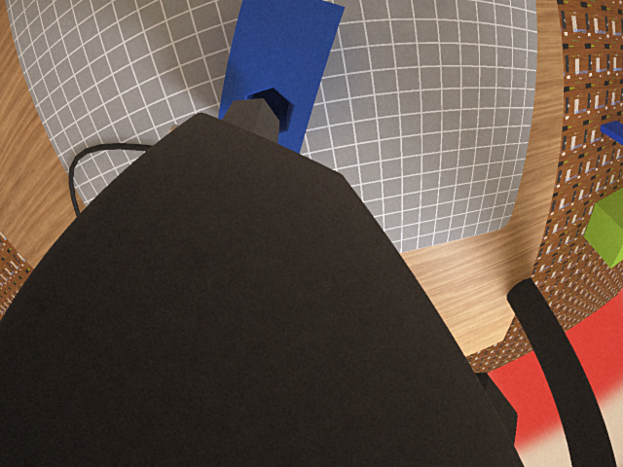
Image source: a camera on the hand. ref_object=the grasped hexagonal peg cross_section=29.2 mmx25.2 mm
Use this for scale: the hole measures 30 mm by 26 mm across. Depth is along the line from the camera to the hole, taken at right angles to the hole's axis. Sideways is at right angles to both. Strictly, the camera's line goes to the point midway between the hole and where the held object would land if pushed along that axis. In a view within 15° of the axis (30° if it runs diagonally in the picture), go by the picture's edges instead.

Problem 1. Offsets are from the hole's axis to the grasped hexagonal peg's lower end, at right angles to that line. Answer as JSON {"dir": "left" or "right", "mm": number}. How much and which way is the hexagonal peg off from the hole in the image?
{"dir": "left", "mm": 6}
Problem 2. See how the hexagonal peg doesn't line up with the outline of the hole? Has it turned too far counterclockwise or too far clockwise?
clockwise
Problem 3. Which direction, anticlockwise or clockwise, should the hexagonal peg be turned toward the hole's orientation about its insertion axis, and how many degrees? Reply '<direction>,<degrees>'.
anticlockwise,14
